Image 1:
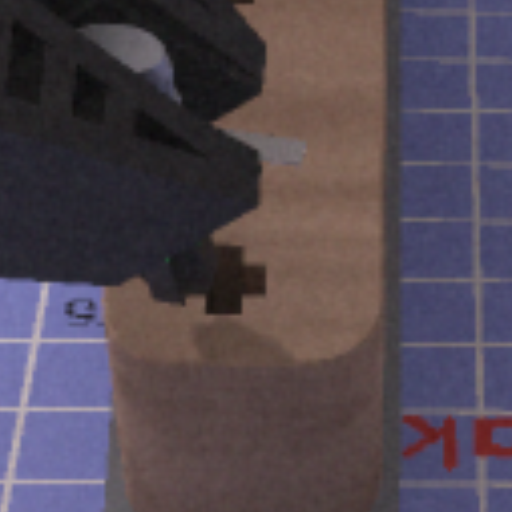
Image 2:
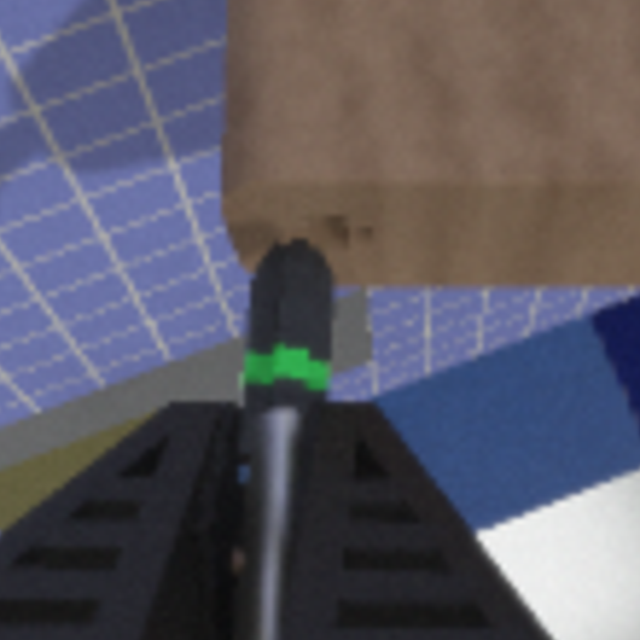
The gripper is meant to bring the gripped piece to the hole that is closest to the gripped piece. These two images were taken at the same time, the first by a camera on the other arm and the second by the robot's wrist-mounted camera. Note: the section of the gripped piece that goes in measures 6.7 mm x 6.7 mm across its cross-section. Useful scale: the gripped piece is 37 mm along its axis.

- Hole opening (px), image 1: x=224, y=279
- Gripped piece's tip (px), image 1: x=182, y=285
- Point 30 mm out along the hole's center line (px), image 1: x=211, y=83
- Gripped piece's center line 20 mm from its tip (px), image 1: x=148, y=166
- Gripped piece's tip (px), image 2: x=295, y=248
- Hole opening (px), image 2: x=328, y=232
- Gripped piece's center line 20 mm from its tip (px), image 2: x=277, y=475
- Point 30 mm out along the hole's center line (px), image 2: x=321, y=575
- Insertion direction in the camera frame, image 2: [0.01, -0.98, 0.19]
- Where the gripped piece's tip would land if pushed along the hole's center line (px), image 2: x=296, y=216
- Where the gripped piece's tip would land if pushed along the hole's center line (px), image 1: x=183, y=302
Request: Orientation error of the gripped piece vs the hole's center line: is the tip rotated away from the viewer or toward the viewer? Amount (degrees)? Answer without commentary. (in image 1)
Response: Away, 1.8 deg
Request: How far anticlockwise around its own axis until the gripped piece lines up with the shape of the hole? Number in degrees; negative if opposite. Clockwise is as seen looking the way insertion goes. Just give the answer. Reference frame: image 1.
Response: +13.4
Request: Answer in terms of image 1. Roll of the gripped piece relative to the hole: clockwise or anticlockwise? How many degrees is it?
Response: Clockwise, 13.4 deg
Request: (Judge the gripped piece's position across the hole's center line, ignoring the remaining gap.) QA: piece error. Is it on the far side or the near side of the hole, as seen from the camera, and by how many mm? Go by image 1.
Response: Near side, 2.1 mm
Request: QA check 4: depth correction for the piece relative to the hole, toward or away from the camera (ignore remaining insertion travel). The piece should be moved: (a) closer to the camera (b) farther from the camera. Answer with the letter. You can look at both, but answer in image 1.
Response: b
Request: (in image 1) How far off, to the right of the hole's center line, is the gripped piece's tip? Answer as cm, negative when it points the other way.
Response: -0.38
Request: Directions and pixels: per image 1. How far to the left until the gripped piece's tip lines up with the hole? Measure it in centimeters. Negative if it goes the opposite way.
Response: -0.38
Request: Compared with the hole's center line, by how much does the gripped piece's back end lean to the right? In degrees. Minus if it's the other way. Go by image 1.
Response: -5.6
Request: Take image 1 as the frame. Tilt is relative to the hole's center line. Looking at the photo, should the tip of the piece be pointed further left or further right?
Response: It should be pointed further left.
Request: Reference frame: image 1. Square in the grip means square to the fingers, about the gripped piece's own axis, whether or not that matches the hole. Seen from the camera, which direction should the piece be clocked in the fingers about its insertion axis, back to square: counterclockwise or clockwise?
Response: counterclockwise
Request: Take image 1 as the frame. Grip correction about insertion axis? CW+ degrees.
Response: -13.5°
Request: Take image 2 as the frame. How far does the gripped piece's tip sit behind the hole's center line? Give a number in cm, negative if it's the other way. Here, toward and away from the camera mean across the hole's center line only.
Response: -0.33
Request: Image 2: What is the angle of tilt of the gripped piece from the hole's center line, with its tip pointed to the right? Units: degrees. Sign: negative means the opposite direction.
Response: +2.8
